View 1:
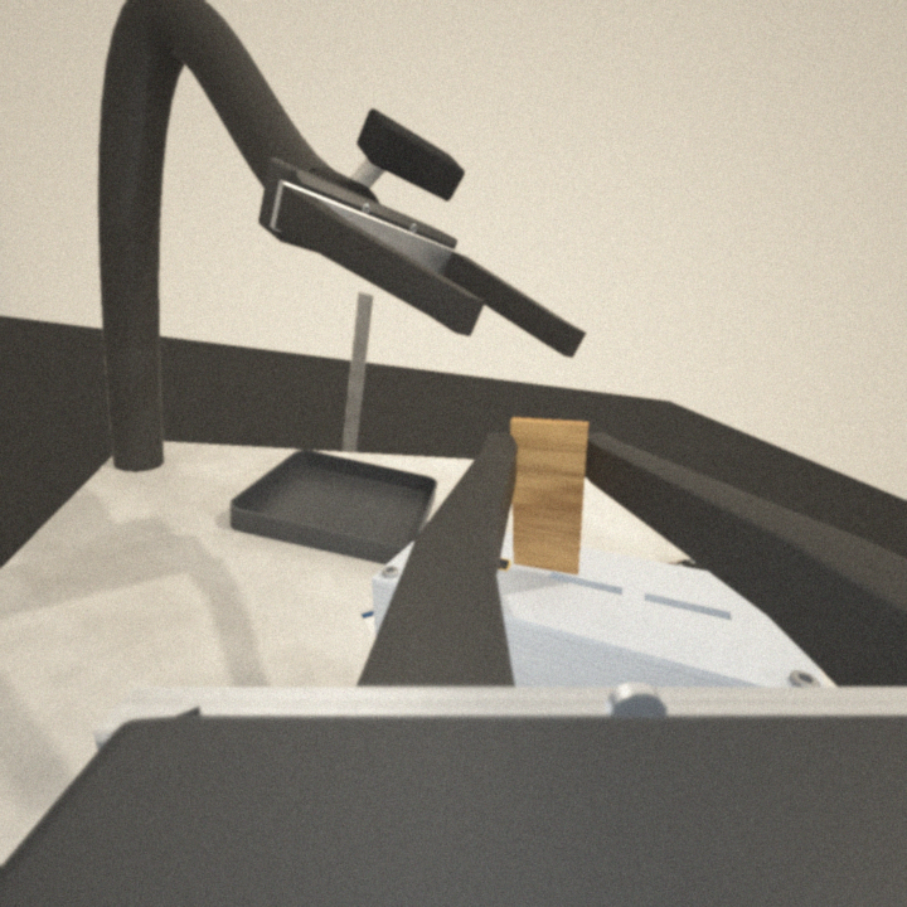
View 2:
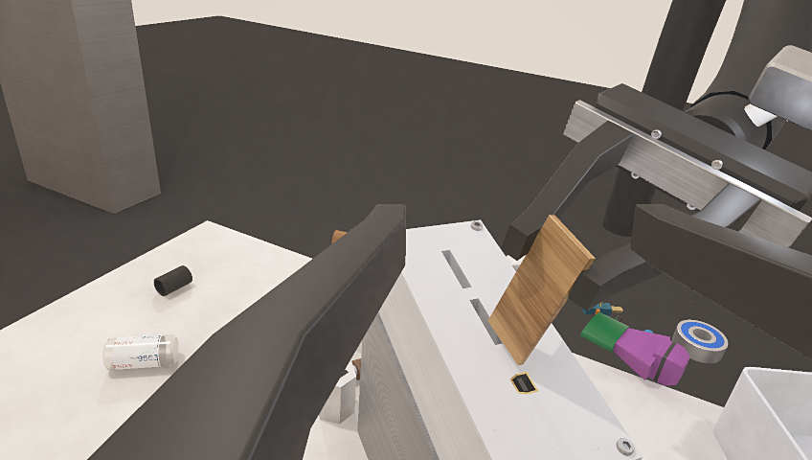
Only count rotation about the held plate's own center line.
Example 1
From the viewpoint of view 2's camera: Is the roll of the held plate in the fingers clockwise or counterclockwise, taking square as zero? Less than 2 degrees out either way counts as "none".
Clockwise
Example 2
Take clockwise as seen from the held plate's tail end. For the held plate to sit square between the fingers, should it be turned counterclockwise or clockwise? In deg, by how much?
Counterclockwise, 20 degrees
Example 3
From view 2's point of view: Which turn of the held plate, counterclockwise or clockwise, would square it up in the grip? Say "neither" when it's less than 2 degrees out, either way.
Counterclockwise
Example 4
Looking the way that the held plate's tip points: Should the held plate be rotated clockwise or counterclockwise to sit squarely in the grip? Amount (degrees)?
Counterclockwise, 20 degrees
